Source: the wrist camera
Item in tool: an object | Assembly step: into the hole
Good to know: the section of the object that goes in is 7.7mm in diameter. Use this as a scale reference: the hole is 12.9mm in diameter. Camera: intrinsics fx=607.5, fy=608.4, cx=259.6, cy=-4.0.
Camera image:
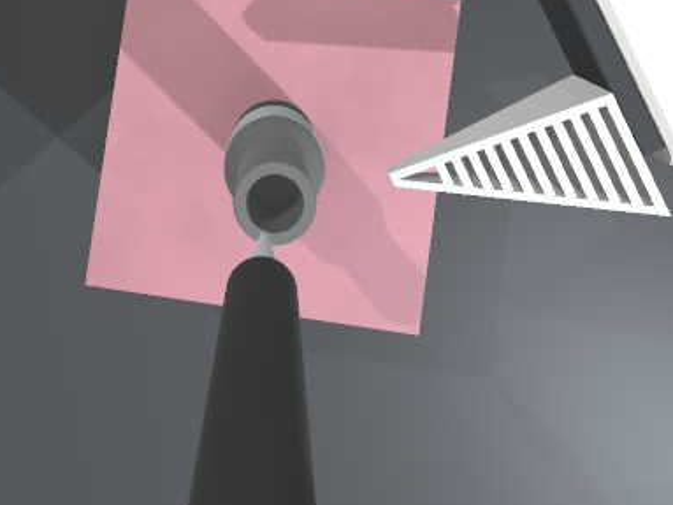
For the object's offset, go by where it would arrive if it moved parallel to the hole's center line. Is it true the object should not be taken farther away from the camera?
Yes

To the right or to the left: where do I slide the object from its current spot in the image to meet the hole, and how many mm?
To the right, 2.2 mm

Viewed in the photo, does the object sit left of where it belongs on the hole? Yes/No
Yes

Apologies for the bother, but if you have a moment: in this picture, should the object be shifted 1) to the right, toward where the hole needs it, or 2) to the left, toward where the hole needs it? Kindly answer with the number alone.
1
